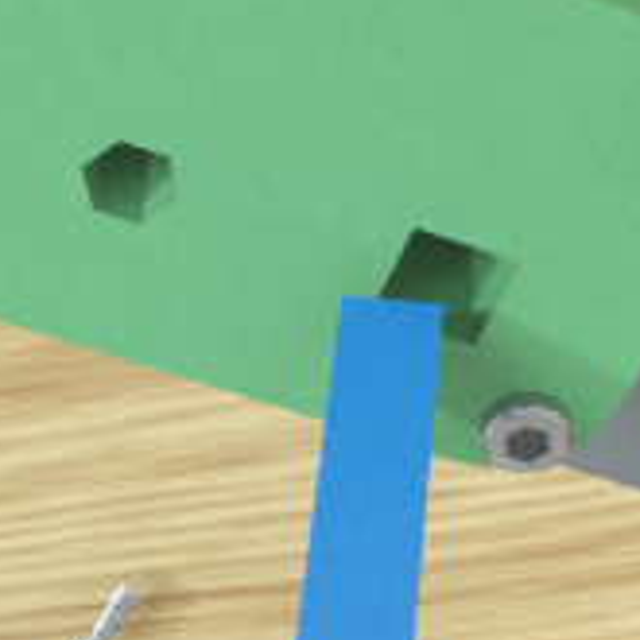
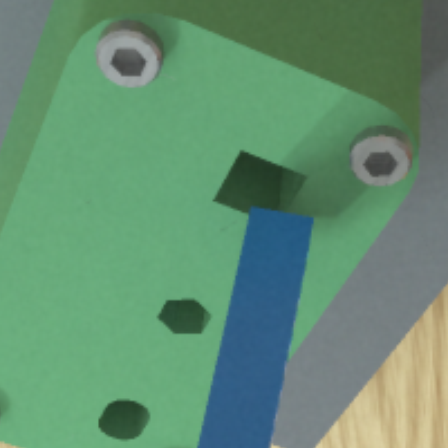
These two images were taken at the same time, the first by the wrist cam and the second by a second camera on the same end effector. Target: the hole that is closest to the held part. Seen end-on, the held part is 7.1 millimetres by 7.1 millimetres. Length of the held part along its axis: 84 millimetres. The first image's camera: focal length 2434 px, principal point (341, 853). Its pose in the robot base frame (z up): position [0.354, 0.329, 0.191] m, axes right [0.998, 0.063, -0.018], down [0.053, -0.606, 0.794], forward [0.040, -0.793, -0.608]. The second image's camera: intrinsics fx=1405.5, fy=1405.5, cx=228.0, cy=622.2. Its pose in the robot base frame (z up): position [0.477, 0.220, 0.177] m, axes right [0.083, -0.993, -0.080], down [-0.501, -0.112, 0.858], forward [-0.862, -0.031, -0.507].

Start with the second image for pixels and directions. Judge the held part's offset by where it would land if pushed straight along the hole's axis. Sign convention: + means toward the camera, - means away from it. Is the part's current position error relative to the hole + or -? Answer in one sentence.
The error is -.

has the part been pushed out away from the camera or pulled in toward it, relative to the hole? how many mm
pushed out away from the camera, 3.8 mm

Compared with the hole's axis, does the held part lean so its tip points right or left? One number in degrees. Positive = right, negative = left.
5

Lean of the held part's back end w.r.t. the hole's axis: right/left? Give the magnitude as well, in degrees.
left, 5 degrees

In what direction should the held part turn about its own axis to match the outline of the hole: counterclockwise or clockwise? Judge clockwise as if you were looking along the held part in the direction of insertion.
clockwise

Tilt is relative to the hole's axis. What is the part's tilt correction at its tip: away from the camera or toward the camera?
The tip needs 4° away from the camera.

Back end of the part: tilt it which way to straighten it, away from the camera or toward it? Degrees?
Toward the camera, 4°

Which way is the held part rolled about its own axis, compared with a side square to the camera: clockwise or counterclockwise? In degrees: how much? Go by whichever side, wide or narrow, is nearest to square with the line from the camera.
counterclockwise, 3 degrees

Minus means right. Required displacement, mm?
2.7 mm

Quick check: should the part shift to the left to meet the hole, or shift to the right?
It should shift to the left.
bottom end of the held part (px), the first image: (389, 342)
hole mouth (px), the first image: (445, 287)
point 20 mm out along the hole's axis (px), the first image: (447, 486)
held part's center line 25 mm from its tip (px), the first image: (364, 573)
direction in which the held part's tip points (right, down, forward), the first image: [0.08, -0.73, 0.68]
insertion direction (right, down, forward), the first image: [0.02, -0.79, 0.61]
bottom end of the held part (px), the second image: (279, 234)
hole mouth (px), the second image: (259, 188)
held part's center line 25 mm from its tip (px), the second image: (242, 412)
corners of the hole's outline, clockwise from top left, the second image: (240, 149), (308, 176), (277, 225), (212, 200)
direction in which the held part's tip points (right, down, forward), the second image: [0.17, -0.88, 0.45]
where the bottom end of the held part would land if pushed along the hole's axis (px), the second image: (281, 216)
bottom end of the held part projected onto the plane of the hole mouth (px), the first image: (389, 316)
